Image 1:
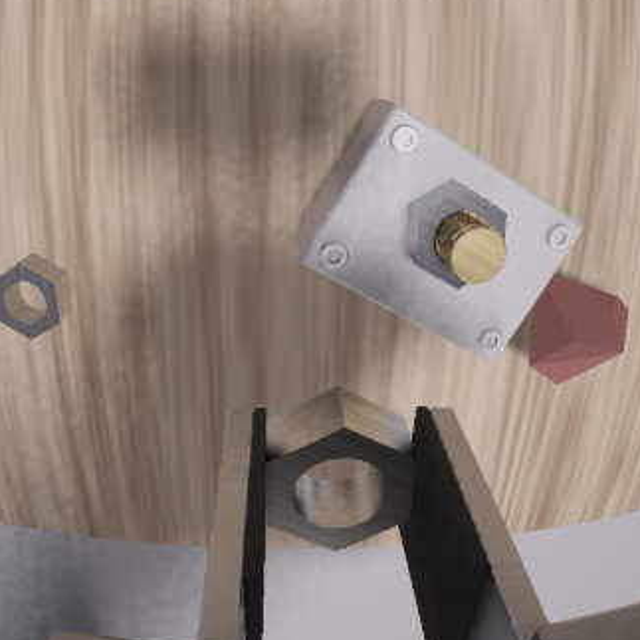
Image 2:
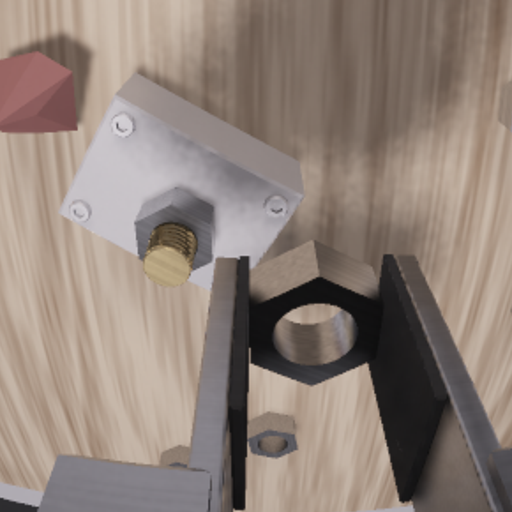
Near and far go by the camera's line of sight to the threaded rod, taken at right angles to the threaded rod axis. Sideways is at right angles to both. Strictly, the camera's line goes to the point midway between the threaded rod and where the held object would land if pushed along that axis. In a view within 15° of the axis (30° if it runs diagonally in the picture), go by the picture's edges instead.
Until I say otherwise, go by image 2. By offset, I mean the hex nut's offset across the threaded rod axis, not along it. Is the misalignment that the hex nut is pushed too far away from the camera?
No

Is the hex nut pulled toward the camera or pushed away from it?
pulled

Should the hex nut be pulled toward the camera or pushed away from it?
pushed

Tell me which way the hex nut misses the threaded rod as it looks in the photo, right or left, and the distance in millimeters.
Right, 27.7 millimeters

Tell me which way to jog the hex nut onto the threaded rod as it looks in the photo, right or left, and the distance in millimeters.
Left, 27.7 millimeters

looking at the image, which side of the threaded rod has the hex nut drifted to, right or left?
right
